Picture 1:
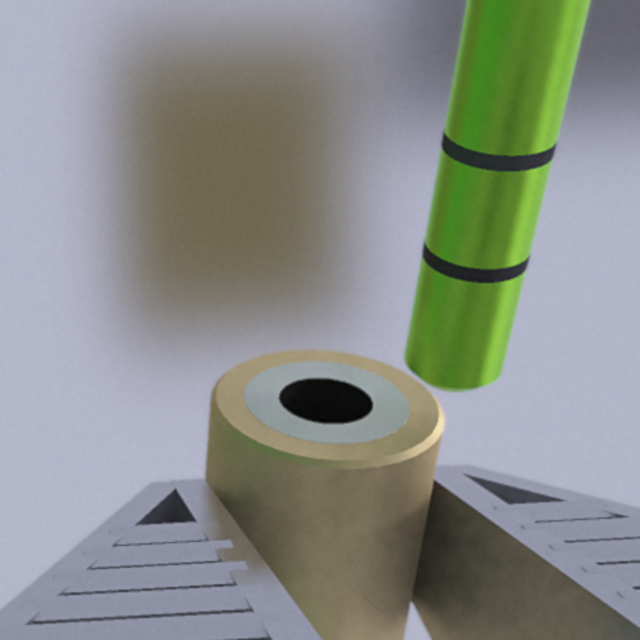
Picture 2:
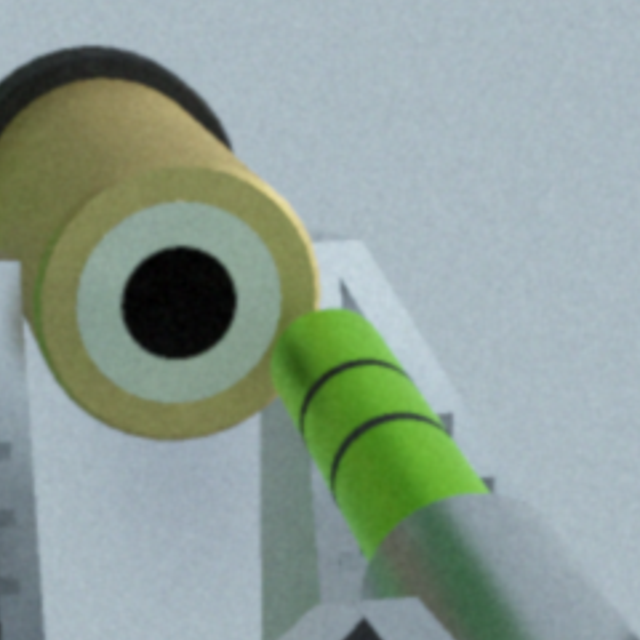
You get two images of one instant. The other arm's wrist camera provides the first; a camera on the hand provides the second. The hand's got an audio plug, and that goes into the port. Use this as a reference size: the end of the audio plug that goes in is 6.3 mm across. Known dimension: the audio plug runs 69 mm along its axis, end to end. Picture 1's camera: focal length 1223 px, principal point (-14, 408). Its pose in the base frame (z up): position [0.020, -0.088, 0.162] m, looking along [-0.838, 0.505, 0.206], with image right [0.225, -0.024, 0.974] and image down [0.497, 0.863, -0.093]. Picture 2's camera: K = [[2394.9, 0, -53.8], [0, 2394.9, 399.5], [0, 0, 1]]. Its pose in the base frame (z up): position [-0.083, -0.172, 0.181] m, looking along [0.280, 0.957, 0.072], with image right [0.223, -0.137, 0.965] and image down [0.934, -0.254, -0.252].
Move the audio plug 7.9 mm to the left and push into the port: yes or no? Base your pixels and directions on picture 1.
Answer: No. Swing the audio plug's tail end 5.3° further from the camera, pivoting on its tip. Then make that move, and guide it straight in.
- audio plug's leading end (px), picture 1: (450, 373)
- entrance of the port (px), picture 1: (325, 400)
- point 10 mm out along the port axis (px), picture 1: (341, 273)
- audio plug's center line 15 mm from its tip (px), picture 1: (492, 171)
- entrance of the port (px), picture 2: (178, 303)
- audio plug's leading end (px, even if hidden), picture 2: (325, 357)
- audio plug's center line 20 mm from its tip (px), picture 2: (412, 502)
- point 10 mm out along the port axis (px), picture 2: (212, 348)
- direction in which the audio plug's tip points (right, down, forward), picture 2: [-0.06, -0.36, 0.93]
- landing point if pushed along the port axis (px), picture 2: (311, 342)
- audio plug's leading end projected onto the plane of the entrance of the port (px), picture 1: (442, 415)

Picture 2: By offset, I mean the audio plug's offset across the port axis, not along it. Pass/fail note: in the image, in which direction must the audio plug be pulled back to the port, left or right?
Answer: Left

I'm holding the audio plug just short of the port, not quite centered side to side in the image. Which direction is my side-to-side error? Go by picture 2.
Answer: Rightward.
